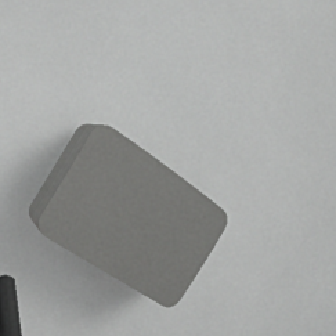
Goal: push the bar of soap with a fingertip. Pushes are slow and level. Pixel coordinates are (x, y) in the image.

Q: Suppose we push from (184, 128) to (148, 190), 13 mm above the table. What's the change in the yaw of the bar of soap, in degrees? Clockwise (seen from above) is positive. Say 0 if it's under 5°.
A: 0
